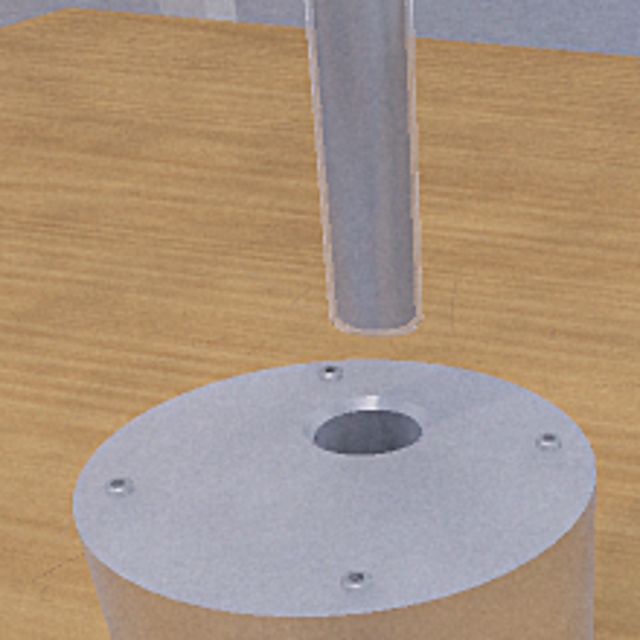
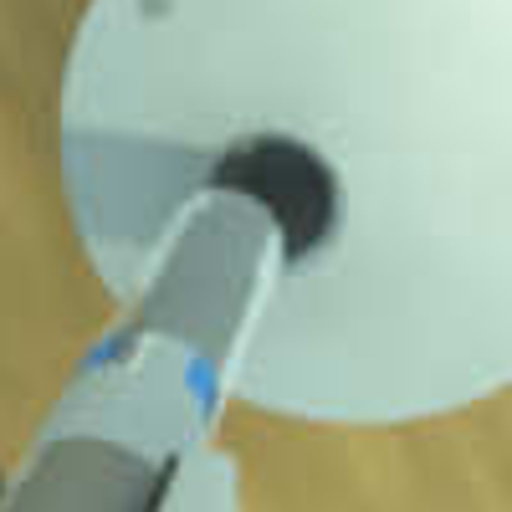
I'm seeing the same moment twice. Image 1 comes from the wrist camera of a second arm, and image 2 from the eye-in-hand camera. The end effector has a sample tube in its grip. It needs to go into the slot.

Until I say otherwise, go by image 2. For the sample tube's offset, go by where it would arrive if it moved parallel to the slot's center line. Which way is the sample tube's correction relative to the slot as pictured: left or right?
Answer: Right
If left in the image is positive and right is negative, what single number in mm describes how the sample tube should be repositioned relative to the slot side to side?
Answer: -5 mm
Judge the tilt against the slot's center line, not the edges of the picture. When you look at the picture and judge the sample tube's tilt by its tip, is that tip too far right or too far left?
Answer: The tip is too far right.
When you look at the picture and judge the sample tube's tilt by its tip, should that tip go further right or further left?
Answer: The tip should go further left.
